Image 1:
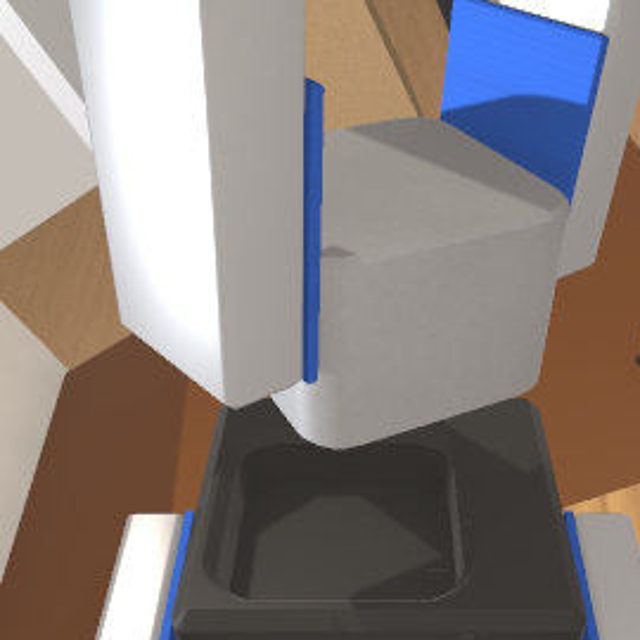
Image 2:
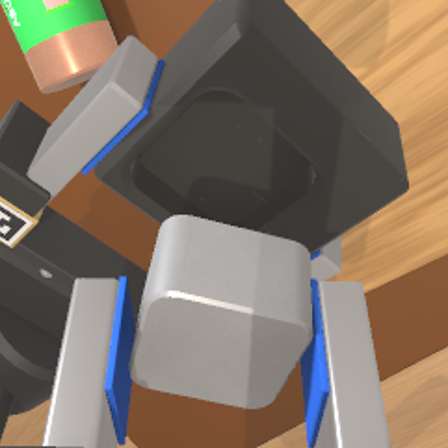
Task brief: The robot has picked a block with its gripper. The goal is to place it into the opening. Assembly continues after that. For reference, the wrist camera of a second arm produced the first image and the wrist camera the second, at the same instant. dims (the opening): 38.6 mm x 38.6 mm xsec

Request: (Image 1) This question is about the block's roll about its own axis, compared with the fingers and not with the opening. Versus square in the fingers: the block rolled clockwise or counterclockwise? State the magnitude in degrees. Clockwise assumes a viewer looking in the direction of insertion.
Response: Clockwise, 14 degrees
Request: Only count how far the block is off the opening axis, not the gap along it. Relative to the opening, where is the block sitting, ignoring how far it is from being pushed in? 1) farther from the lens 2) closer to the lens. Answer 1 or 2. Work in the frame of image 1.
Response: 2
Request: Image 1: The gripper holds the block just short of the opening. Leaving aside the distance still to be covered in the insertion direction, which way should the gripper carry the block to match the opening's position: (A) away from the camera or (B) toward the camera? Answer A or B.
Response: A
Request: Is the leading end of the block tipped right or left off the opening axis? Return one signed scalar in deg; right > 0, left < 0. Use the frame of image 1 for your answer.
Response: -1
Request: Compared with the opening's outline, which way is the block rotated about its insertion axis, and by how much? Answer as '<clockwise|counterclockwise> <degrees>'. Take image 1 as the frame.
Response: counterclockwise 28
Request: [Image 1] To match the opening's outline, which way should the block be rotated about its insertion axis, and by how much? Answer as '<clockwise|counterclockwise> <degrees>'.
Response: clockwise 28
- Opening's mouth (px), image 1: (342, 505)
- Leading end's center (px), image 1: (378, 356)
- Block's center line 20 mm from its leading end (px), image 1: (380, 208)
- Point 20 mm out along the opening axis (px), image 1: (337, 404)
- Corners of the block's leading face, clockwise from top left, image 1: (222, 328), (421, 279), (547, 386), (320, 458)
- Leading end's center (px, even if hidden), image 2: (222, 278)
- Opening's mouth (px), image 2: (220, 181)
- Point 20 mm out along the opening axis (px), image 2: (214, 232)
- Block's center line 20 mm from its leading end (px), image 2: (216, 345)
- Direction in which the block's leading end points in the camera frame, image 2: [0.07, -0.78, 0.63]
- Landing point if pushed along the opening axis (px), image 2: (231, 199)
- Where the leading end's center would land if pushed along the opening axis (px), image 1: (378, 515)
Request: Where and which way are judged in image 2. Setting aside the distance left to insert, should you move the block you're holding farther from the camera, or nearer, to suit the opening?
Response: Nearer
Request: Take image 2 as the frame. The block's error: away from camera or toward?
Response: Away from the camera.
